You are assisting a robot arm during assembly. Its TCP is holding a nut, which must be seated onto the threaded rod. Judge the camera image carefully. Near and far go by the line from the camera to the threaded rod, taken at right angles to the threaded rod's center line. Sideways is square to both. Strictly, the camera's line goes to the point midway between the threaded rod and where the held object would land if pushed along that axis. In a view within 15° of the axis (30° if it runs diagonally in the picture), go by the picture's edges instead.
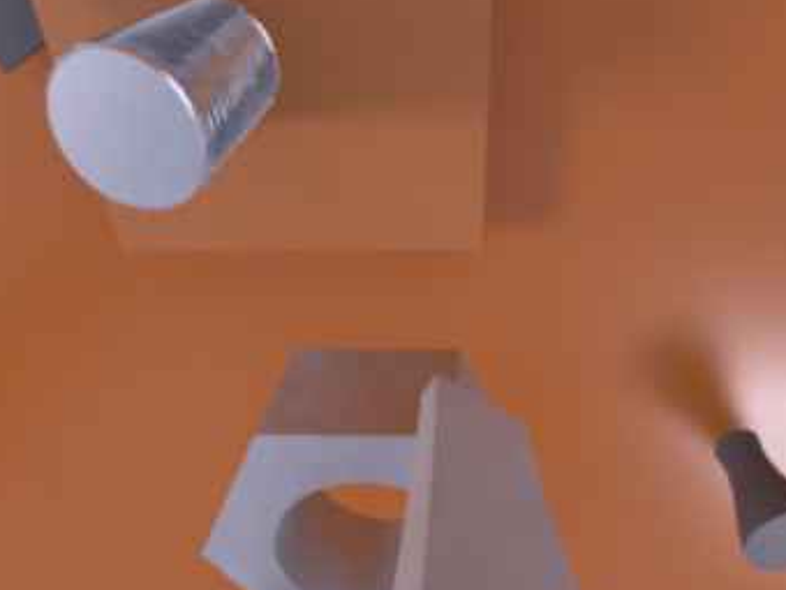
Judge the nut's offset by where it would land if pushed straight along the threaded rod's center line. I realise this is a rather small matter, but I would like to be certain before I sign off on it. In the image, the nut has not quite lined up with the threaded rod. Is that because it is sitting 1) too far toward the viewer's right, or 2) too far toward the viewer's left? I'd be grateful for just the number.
1
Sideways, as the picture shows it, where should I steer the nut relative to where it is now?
Further left
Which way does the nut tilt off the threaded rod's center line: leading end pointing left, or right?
Right
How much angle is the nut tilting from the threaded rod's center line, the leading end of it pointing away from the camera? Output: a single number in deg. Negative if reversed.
0
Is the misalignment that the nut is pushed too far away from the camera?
Yes
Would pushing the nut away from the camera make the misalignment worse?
Yes
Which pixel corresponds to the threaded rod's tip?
[126, 134]
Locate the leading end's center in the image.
[388, 460]
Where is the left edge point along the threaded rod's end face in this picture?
[49, 88]
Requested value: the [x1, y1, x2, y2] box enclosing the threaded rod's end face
[48, 49, 199, 207]
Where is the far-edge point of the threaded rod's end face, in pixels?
[108, 196]
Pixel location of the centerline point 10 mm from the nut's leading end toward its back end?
[378, 513]
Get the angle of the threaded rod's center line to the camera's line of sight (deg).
27 degrees
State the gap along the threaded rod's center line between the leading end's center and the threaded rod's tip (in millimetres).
28.9 mm
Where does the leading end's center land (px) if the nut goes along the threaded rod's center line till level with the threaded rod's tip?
[399, 347]
